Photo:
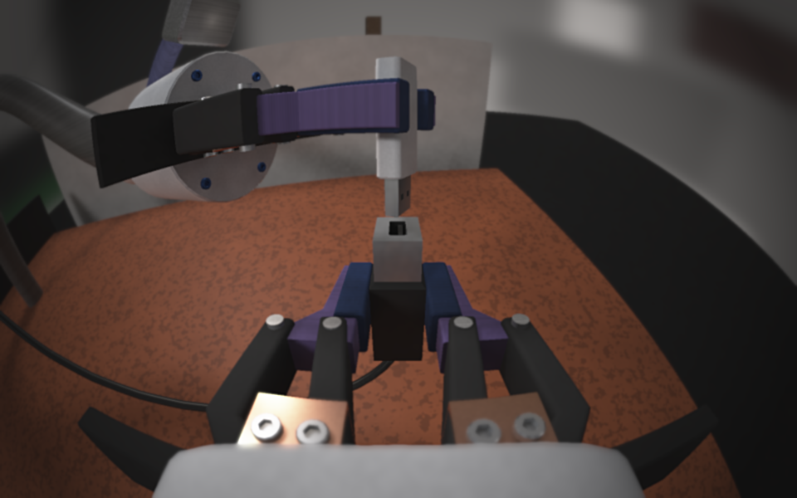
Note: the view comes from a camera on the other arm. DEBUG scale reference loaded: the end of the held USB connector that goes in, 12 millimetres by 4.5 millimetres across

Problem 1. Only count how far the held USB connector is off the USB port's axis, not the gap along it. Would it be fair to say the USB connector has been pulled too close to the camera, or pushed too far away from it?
pushed
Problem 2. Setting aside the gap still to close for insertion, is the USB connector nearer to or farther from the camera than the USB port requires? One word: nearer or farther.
farther
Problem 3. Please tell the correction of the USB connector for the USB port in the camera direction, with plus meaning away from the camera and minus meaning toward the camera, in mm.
-5.2 mm
